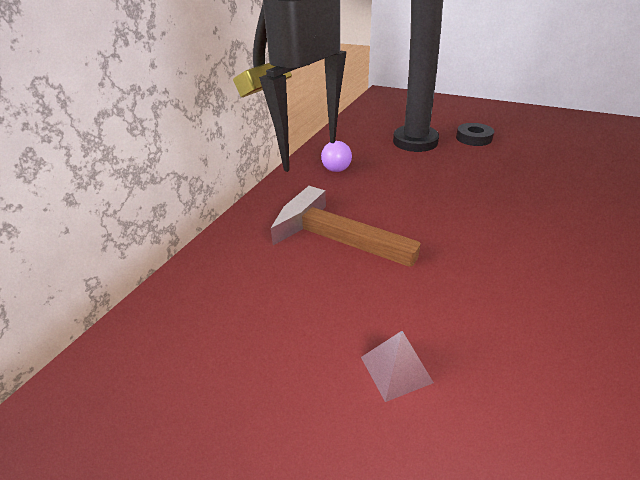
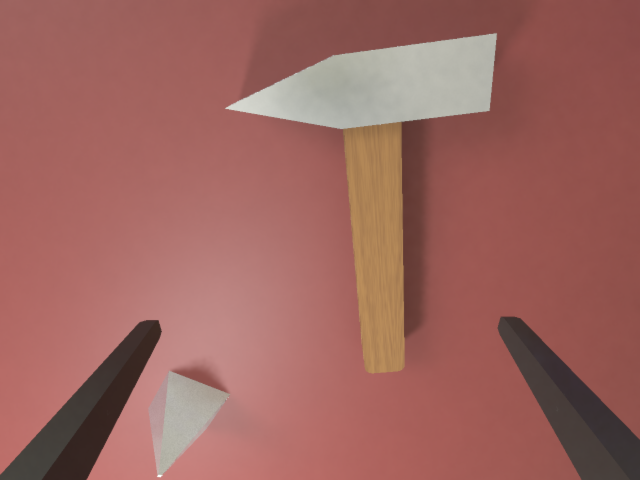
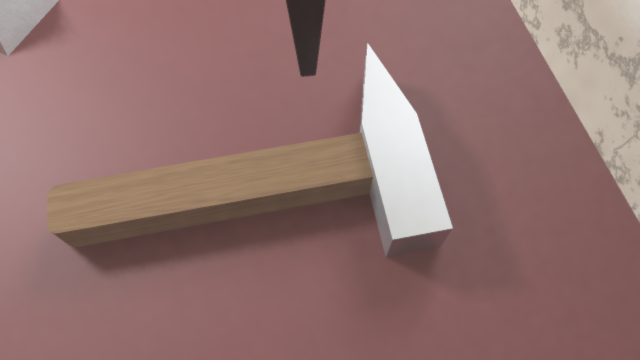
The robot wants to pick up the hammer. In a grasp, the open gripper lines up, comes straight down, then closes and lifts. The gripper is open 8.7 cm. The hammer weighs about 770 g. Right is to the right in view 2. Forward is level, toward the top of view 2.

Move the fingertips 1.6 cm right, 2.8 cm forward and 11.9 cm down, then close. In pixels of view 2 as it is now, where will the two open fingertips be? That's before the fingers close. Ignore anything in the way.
(272, 129) and (440, 126)

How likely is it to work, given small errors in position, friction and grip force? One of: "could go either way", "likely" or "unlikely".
likely
